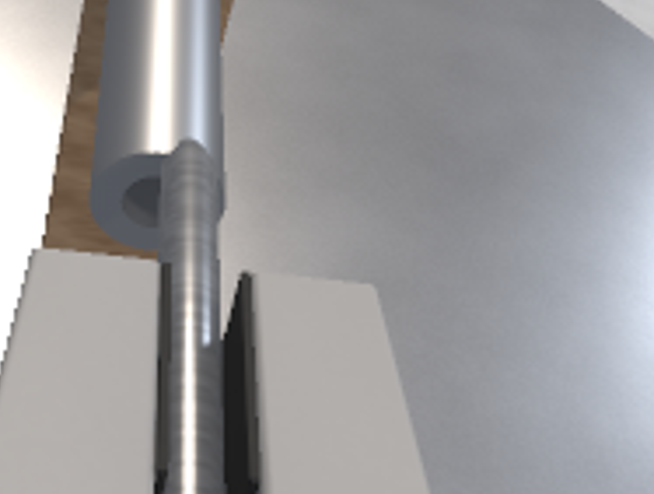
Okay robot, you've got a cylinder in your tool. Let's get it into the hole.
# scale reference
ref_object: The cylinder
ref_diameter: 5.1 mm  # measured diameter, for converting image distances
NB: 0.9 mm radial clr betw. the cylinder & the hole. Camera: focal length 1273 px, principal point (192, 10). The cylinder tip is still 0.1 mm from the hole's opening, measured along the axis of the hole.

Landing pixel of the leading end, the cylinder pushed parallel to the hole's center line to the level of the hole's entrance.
(189, 145)

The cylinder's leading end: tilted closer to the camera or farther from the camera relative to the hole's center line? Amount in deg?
0 degrees

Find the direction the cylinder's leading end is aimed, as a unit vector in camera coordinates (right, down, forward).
[0.00, -0.58, 0.81]

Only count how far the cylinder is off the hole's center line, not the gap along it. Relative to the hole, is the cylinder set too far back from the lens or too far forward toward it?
Too far forward toward the lens, 7.3 mm.

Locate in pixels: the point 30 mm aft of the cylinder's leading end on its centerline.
(188, 423)

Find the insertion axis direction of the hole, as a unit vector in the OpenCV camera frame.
[0.00, -0.58, 0.81]

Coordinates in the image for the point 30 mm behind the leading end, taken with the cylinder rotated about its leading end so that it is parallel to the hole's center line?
(188, 423)

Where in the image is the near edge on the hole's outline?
(157, 176)

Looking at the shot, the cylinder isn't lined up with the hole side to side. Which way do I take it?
Left

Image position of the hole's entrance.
(157, 202)

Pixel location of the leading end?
(189, 146)

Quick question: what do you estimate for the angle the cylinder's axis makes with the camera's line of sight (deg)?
42 degrees

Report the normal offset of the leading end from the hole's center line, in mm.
7.8 mm
